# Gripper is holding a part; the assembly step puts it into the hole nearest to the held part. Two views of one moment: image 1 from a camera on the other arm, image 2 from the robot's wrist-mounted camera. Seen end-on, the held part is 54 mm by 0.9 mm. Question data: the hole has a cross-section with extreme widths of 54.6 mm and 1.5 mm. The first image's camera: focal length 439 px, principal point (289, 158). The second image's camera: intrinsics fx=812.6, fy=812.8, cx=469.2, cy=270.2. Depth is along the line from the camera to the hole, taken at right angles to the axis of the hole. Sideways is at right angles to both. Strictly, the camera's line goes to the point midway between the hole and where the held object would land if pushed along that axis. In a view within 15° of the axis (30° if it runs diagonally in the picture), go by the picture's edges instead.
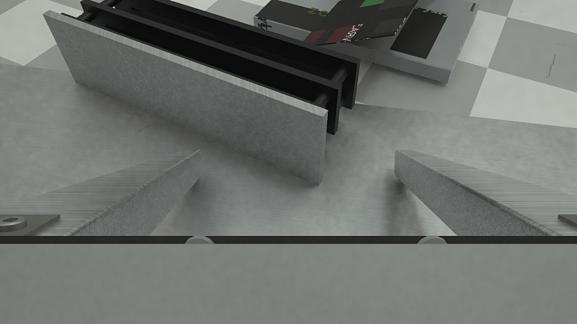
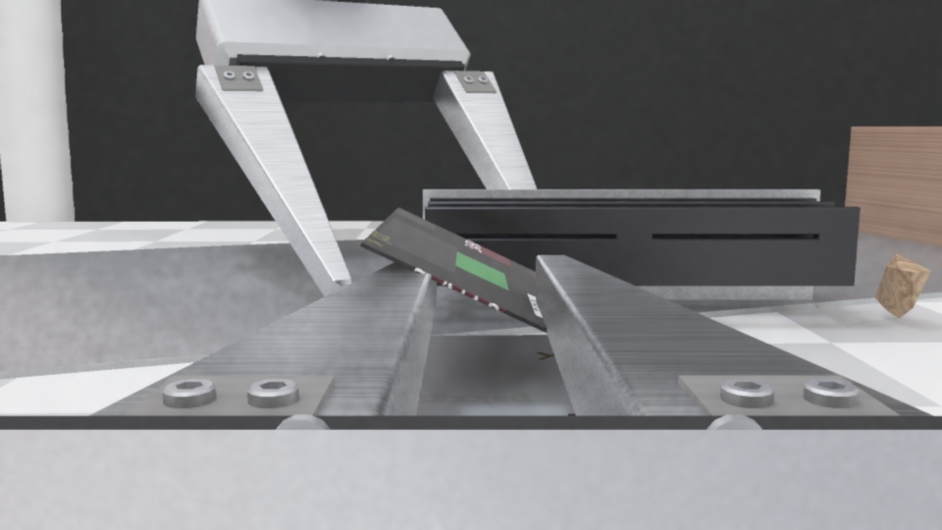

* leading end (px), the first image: (342, 42)
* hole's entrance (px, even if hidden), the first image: (288, 53)
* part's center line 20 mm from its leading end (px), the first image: (358, 21)
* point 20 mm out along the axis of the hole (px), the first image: (307, 32)
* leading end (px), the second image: (478, 246)
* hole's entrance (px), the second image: (533, 237)
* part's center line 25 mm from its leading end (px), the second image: (479, 258)
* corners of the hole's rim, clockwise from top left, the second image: (453, 234), (614, 234), (614, 239), (453, 239)
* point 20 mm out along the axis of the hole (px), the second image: (538, 245)
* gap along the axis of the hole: 20.9 mm
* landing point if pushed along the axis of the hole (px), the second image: (478, 237)
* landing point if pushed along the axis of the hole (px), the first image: (323, 65)
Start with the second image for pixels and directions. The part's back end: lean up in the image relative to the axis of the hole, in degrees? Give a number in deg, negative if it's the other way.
+1.0
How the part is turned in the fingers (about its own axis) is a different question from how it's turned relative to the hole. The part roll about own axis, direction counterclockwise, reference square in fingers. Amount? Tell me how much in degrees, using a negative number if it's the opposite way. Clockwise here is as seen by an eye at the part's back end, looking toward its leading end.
-25.4
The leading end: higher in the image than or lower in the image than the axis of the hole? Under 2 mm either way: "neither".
neither
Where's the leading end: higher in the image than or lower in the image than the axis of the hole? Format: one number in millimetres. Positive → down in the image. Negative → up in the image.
+0.2
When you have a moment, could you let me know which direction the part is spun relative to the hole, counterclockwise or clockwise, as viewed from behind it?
Clockwise
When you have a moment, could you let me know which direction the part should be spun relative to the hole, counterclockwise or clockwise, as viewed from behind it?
Counterclockwise
